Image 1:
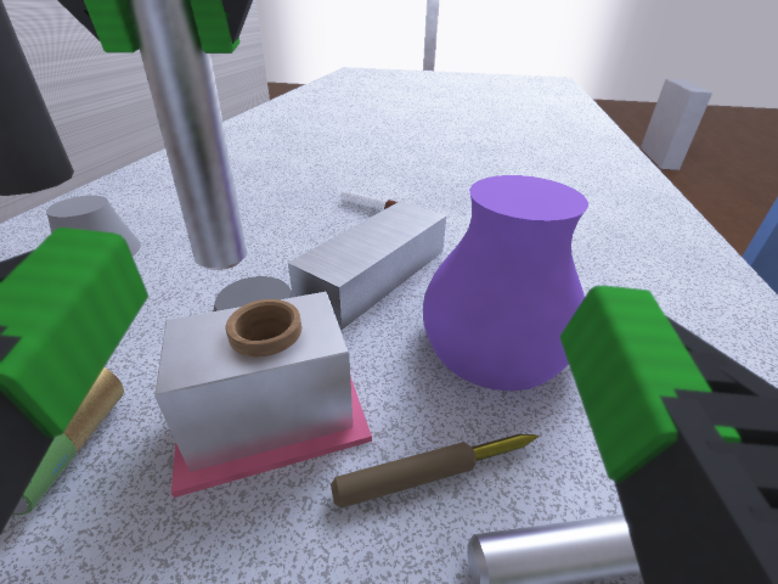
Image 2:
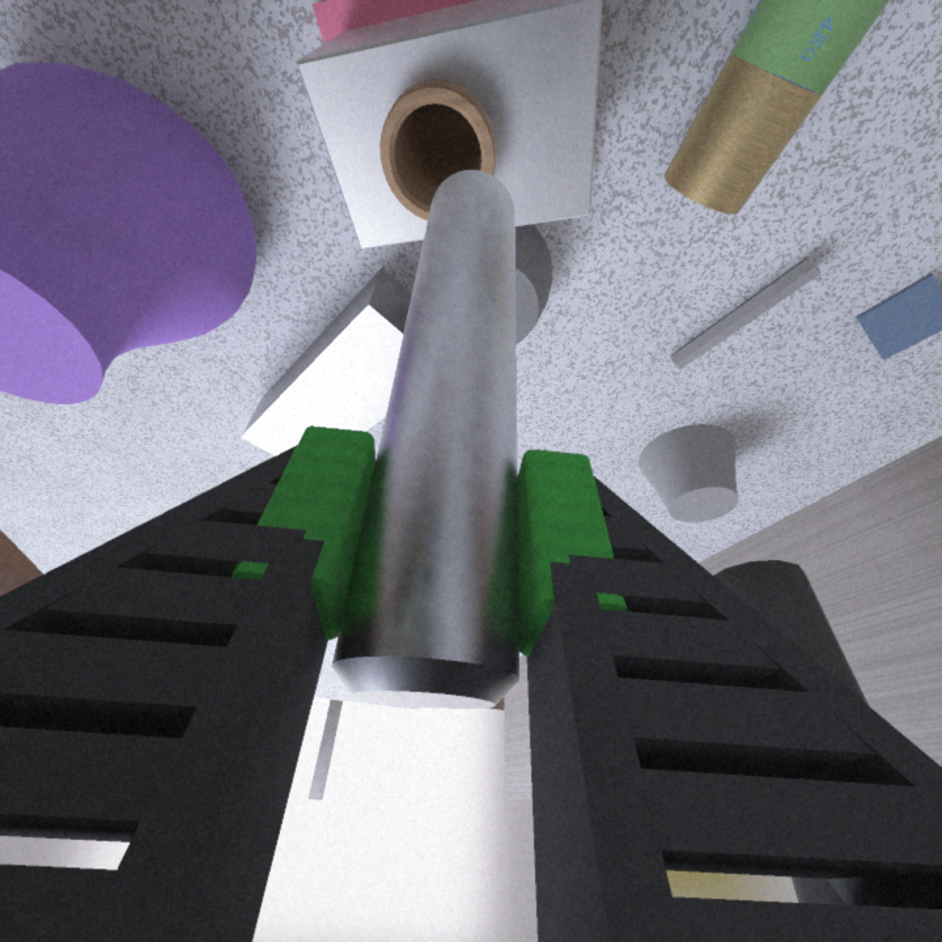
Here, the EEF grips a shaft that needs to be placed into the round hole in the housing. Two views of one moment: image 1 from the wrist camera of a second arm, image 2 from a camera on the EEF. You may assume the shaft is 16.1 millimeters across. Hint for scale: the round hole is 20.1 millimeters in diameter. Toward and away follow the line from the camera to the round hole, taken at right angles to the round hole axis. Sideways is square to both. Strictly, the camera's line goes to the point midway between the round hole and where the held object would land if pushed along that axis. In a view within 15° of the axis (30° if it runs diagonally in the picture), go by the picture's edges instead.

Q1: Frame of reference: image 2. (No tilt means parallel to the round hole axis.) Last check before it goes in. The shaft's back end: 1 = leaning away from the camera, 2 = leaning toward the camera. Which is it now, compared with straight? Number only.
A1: 1

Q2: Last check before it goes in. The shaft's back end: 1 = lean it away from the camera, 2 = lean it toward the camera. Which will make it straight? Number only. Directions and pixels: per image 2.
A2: 2

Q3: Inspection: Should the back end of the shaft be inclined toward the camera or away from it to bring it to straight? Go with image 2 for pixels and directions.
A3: The back end should be inclined 4° toward the camera.

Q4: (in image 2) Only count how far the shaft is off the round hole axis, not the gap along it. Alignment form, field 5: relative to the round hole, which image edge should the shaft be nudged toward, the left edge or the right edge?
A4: Left edge

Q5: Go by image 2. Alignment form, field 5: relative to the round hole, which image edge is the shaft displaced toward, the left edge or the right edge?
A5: Right edge

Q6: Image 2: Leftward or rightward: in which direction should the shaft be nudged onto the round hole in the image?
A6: Leftward
